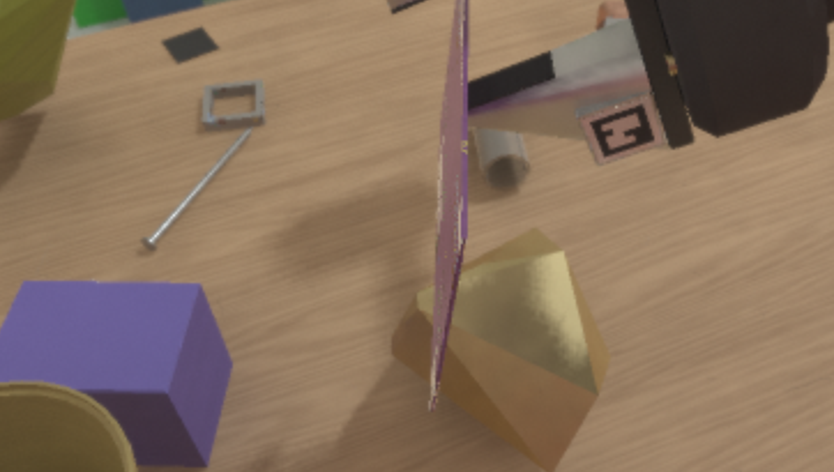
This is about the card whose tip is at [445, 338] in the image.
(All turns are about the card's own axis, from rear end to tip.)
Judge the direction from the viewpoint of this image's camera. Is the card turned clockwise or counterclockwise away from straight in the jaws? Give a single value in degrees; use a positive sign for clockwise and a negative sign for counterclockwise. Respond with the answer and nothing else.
30
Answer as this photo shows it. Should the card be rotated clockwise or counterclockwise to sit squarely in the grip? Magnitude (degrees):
counterclockwise, 30°
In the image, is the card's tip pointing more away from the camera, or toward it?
toward
